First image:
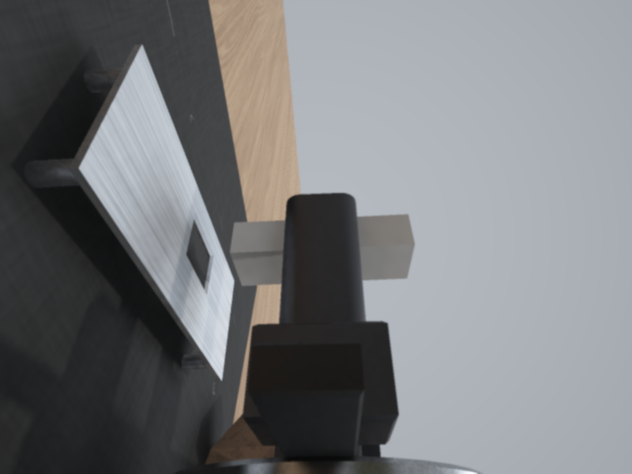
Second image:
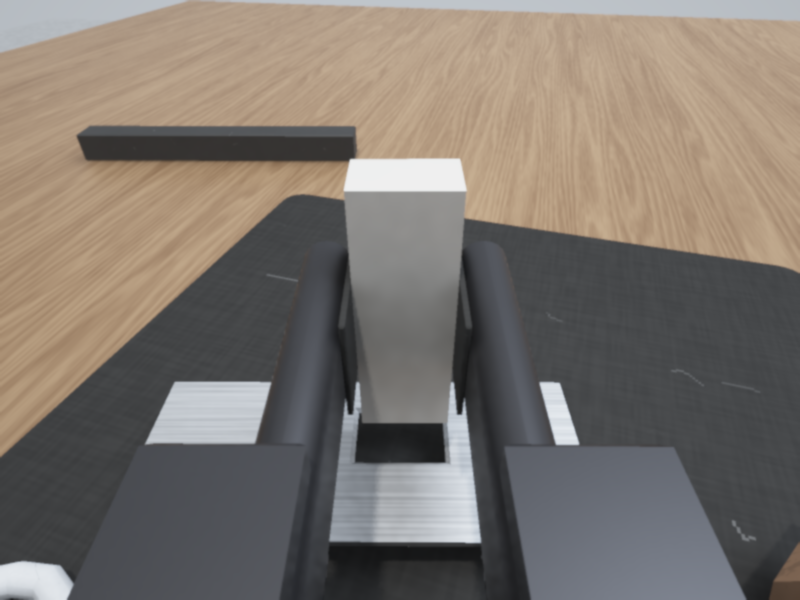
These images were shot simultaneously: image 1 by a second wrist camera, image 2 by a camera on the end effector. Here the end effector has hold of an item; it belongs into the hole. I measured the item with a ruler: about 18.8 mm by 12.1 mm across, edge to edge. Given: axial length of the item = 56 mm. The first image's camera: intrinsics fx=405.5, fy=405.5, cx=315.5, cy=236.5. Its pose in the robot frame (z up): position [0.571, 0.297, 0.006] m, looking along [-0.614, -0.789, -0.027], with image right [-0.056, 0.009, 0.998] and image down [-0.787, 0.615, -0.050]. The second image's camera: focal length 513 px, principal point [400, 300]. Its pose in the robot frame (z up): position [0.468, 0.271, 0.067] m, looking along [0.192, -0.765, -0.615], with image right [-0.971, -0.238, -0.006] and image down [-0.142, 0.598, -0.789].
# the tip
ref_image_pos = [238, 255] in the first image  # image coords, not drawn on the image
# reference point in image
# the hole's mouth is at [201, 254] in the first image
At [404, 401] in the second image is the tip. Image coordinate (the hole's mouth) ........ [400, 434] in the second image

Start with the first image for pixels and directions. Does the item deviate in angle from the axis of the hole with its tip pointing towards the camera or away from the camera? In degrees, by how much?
0 deg

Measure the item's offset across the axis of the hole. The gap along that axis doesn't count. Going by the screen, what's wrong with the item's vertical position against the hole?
It's low

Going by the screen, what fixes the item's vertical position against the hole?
Bring it higher

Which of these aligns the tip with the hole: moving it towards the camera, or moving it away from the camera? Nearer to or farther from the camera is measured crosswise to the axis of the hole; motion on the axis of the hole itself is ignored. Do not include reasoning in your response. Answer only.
Towards

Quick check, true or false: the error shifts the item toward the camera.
False
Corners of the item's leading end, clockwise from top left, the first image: [234, 222], [245, 256], [242, 285], [229, 252]
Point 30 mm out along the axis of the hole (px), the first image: [292, 250]
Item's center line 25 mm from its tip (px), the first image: [313, 251]
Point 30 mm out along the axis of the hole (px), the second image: [399, 343]
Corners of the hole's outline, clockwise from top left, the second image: [358, 410], [442, 410], [446, 460], [354, 460]
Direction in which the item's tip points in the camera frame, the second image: [0.01, 0.79, 0.62]
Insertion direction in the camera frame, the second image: [0.01, 0.79, 0.61]
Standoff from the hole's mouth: 11.9 mm
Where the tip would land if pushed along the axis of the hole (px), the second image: [404, 434]
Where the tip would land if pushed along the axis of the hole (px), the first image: [202, 256]
